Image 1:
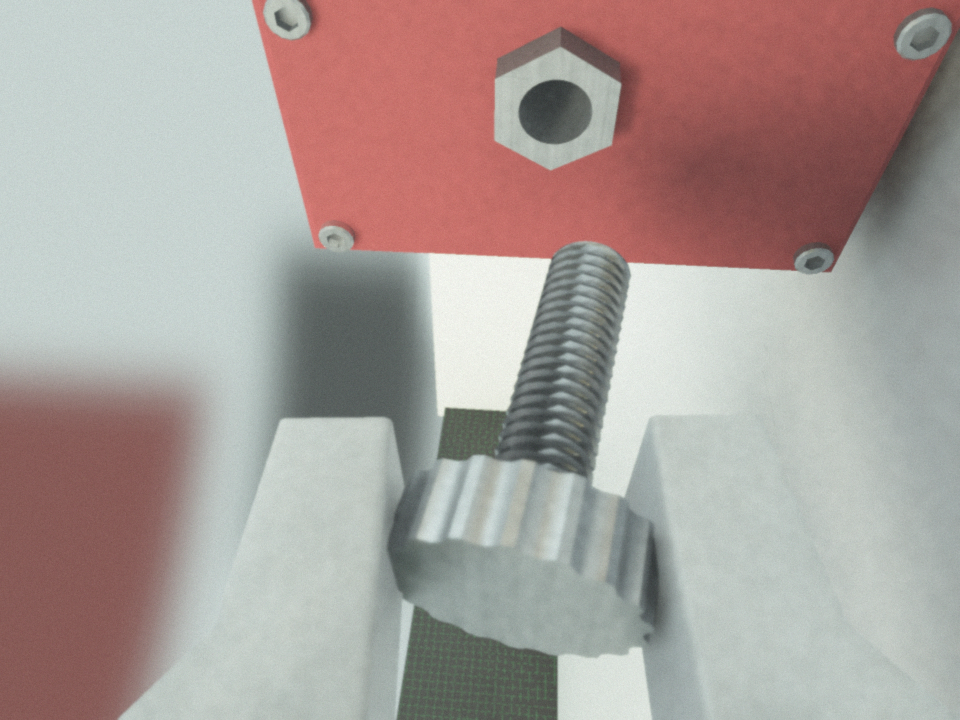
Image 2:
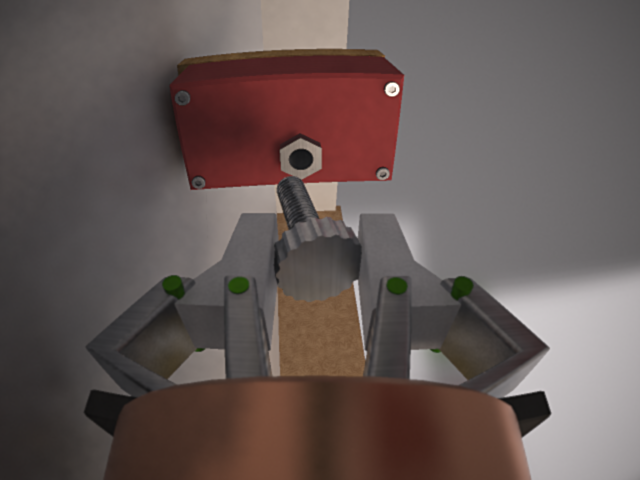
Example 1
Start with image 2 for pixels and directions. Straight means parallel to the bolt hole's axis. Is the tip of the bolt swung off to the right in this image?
No.
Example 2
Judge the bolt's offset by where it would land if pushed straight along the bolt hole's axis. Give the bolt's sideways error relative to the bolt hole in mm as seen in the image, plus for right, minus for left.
-4.7 mm
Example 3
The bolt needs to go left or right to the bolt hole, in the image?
Right
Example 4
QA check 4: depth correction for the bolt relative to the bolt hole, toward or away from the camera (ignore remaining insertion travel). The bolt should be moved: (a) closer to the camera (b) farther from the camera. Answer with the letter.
b
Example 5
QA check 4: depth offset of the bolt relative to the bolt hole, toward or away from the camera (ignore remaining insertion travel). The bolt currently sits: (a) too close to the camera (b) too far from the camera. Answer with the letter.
a
